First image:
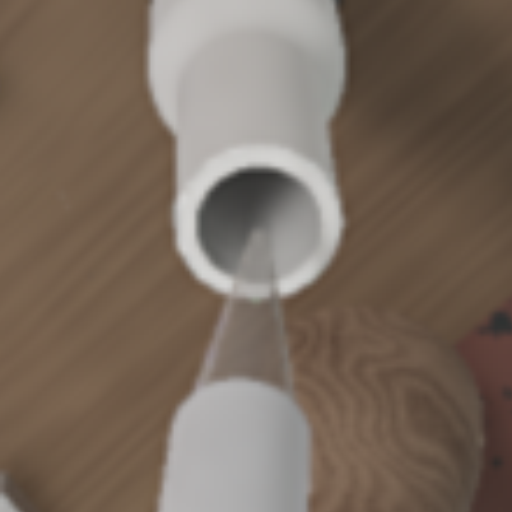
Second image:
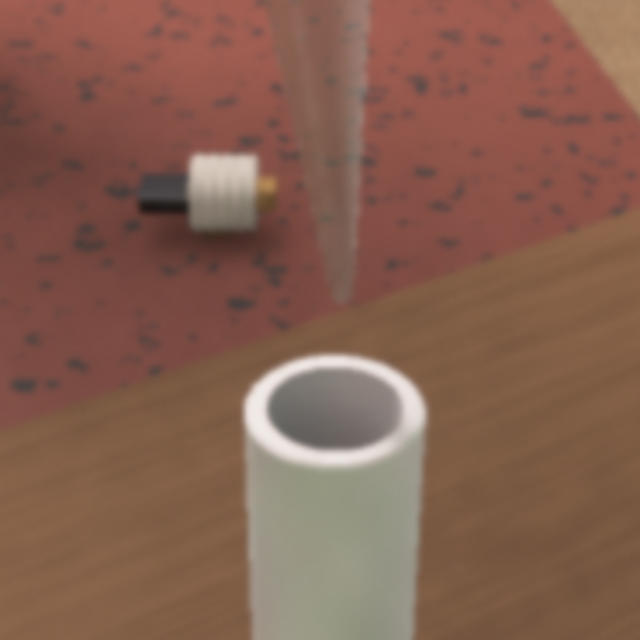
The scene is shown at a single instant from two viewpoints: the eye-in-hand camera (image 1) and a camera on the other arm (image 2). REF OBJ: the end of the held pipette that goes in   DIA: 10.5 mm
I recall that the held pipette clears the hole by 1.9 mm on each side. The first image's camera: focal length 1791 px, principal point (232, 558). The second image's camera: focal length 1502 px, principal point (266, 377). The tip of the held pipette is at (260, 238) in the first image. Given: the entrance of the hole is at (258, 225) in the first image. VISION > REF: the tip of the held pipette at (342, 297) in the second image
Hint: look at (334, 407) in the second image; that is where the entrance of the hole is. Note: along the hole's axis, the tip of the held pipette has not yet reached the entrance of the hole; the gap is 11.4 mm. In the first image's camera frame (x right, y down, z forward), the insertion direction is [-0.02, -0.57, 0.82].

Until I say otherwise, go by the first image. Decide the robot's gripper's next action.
Swing the held pipette's tail end 4.4° right, pivoting on its leading end. Shift the held pipette 4 mm to the far side. Then guide it straight in.
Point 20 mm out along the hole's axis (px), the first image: (264, 306)
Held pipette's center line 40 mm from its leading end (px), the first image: (240, 443)
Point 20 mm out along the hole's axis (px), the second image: (336, 243)
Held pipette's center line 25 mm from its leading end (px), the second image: (323, 71)
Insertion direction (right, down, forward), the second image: [0.02, 0.80, 0.60]
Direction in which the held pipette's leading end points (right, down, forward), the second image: [0.10, 0.79, 0.61]
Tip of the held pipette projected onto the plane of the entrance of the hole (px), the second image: (341, 386)
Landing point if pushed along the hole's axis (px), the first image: (256, 195)
